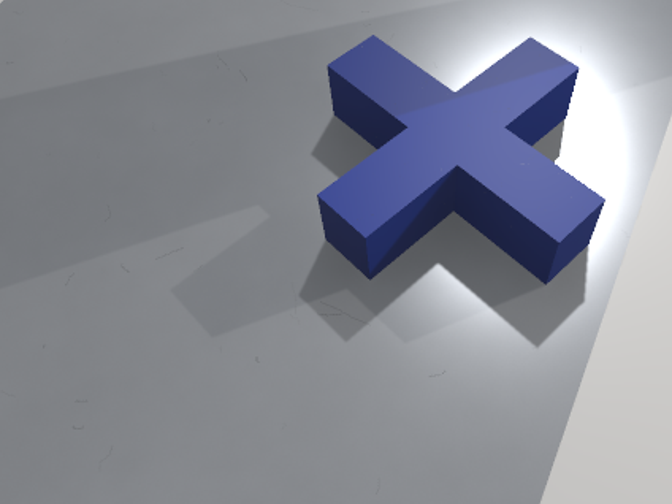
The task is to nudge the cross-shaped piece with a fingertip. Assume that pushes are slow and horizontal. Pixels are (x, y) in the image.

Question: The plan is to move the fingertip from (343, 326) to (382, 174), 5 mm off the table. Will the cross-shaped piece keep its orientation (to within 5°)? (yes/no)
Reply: no
